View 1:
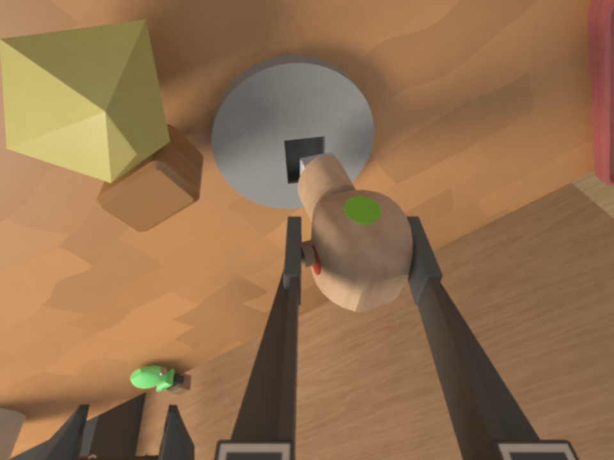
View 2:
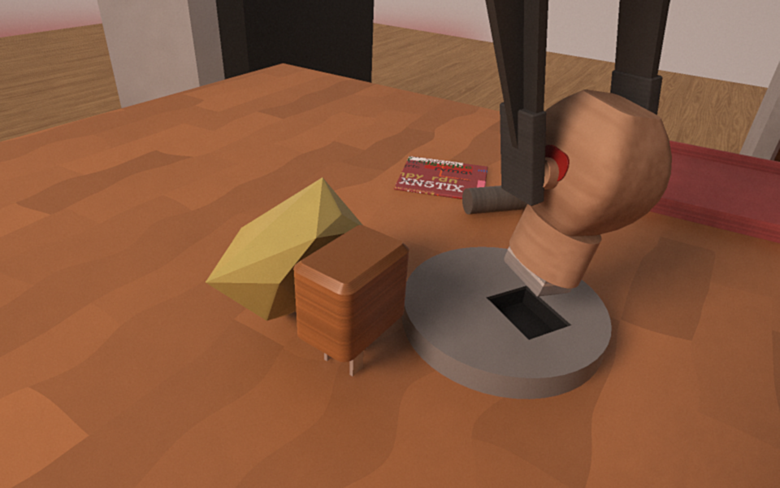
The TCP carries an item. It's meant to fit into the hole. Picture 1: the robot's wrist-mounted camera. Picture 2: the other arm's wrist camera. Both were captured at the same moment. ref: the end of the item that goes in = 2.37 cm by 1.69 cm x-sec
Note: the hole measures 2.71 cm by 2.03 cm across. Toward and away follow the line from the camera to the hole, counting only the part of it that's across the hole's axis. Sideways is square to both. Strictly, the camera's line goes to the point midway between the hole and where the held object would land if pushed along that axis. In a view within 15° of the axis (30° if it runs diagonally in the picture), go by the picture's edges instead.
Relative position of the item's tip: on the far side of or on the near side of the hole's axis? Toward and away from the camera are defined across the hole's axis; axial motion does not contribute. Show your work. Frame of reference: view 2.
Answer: View 2: leading end at [535, 277], hole at [527, 310]
View 1: leading end at [314, 172], hole at [305, 161]
Let g be the gap along the axis, d the offset away from view 2's camera, and s the offset to the right in view 2
s ≈ -0.2 mm
In view 2 it looks 14.1 mm out along the axis: 0.8 g + 0.6 d = 14.1
In view 1 it looks 6.8 mm out along the axis: 0.58 g - 0.43 d + 0.7 s = 6.8
Solving: g = 14.8 mm, d = 3.8 mm
Final answer: far side
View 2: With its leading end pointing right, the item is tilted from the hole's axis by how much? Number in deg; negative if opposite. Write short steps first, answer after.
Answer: Leading end at [535, 277]
50 mm back along its center line: [589, 167]
If it were straight, that would be at [563, 163]
The difference has a component of 27.3 px right
At about 2.93 px/mm, that's 27.3 / 2.93 = 9.3 mm
Its back end leans asin(9.3 / 50) = 11° that way, so its leading end points left
Final answer: -11
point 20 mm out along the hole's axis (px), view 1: [311, 183]
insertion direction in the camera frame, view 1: [-0.16, -0.72, 0.68]
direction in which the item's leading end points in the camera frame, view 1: [-0.33, -0.74, 0.58]
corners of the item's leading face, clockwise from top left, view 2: [504, 261], [533, 259], [567, 293], [537, 296]
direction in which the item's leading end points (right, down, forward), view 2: [-0.25, 0.82, 0.52]
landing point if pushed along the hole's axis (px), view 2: [528, 305]
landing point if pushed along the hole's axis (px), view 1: [310, 156]
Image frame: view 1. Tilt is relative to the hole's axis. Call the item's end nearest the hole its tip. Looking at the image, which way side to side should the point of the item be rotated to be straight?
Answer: Right
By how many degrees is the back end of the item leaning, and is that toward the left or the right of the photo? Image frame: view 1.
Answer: 9°, toward the right.
